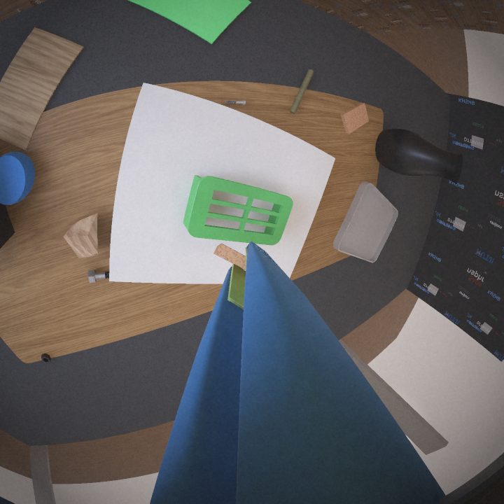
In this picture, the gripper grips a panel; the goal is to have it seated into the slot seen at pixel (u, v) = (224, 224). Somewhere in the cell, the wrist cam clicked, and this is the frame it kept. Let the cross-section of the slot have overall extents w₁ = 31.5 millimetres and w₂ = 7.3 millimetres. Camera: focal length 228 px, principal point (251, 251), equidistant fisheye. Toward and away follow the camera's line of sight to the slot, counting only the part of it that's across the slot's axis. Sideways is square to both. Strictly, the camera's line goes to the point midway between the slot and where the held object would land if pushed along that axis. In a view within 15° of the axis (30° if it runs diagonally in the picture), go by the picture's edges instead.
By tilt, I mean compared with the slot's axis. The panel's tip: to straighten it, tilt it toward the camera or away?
Toward, by 33.1°.
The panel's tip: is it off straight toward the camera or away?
Away, by 33.1°.
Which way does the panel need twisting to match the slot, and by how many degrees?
Counterclockwise, 18.5°
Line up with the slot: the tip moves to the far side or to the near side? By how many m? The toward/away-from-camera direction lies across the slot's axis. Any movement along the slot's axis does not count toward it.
0.0121 m to the near side
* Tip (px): (233, 259)
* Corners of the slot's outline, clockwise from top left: (206, 216), (242, 222), (239, 230), (204, 225)
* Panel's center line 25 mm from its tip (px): (238, 260)
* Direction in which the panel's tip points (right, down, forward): [-0.19, 0.00, 0.98]
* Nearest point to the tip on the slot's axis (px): (237, 236)
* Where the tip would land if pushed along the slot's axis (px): (220, 244)
